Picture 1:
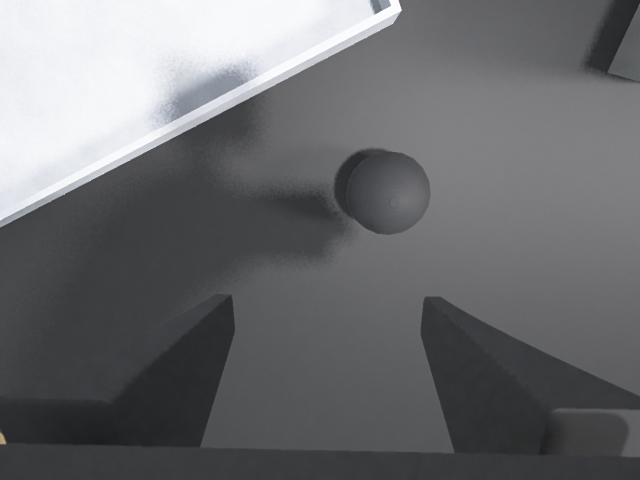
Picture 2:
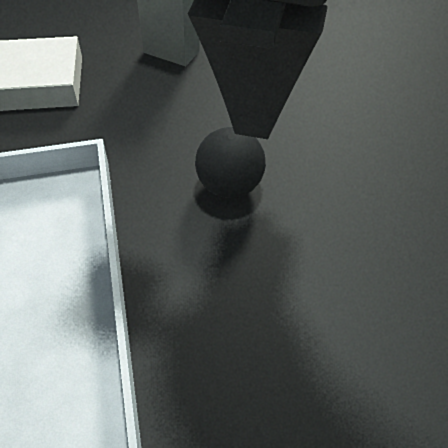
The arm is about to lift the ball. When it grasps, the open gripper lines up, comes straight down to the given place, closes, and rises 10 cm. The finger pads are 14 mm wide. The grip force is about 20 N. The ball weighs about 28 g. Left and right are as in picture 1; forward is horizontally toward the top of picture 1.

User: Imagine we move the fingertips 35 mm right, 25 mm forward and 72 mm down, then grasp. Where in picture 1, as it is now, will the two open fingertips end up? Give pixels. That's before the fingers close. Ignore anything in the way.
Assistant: (336, 195) and (460, 195)

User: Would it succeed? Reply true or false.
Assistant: false

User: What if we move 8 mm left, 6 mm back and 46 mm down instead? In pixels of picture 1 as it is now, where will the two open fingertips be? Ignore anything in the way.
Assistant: (243, 272) and (377, 273)

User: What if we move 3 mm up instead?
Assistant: (231, 318) and (424, 320)

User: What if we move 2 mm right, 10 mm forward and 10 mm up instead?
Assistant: (228, 299) and (442, 302)

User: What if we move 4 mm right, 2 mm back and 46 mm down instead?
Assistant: (268, 264) and (403, 266)
